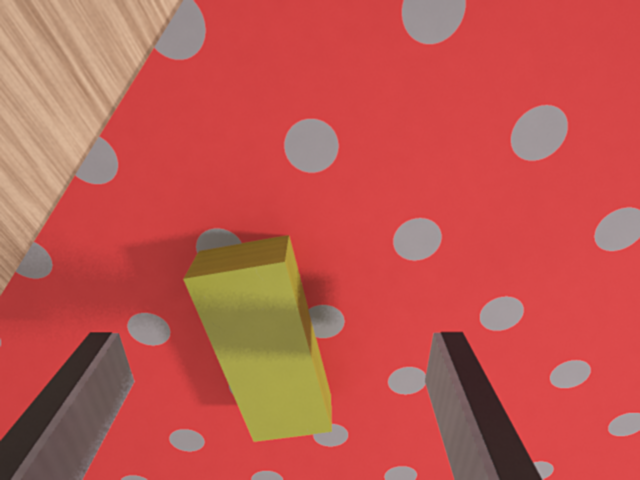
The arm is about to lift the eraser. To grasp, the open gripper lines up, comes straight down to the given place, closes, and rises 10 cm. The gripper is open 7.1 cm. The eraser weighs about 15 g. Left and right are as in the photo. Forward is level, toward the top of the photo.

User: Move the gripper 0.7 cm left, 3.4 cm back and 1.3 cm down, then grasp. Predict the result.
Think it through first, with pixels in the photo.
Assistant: Open fingertips: [149, 407] and [380, 407]
Their height above the table: 0.8 cm
Way in: clear.
The fingers overlap it by 0.6 cm from their tips.
Width at the pads: 2.4 cm
Once gripped, the pads press on it head-on.
Weight: about 15 g
Center of mass: [269, 347], 2.5 cm horizontally from the middle of where it's gripped
The pads can hold that.
Answer: It's held firmly, and lifts cleanly.
